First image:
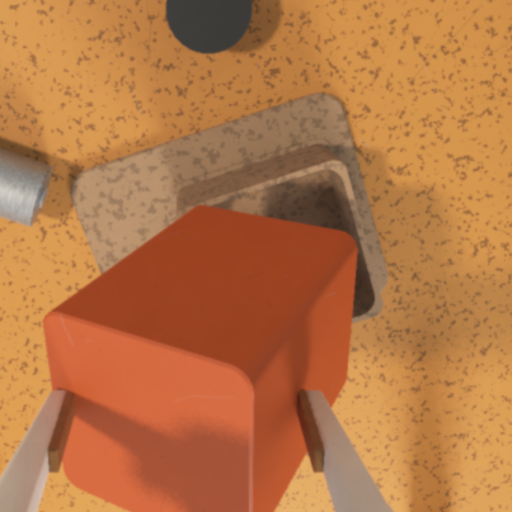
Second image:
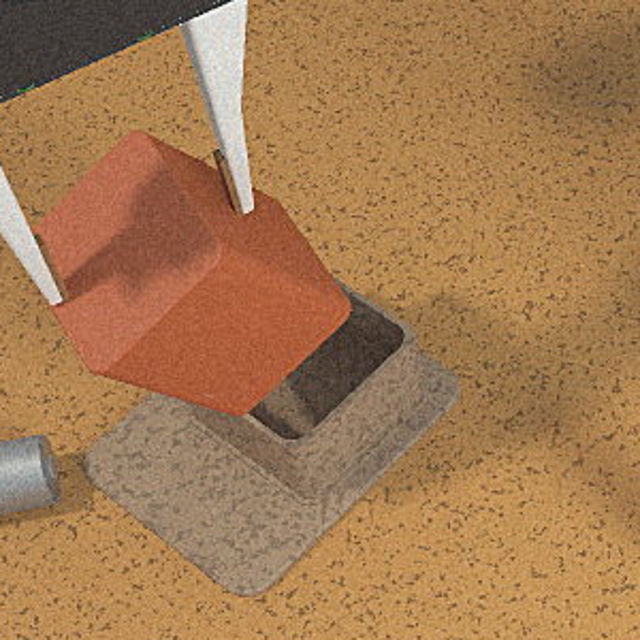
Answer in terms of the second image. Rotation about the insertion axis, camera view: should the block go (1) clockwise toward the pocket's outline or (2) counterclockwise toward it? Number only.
2

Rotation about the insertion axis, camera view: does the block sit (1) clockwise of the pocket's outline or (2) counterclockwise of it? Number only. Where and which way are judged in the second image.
1

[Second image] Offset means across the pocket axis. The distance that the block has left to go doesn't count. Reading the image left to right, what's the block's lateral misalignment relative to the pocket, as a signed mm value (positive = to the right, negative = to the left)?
-8 mm

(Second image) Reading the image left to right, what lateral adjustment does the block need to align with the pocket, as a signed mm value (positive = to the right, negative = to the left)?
+8 mm

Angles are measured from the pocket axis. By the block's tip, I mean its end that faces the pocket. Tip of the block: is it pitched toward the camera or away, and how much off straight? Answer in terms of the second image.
Away, 15°

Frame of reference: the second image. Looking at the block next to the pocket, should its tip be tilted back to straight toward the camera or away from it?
Its tip should be tilted back toward the camera.

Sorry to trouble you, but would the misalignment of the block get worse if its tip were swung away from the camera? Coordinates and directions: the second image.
Yes

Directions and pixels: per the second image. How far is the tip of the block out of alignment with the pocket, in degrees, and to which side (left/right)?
27 degrees, right

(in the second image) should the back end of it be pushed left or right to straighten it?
right

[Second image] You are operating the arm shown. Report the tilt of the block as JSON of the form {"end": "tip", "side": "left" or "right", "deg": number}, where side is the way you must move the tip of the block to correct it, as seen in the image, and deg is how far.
{"end": "tip", "side": "left", "deg": 27}

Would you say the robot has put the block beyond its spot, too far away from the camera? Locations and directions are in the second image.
No

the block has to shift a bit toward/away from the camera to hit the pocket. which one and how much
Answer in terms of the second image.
away, 2 mm
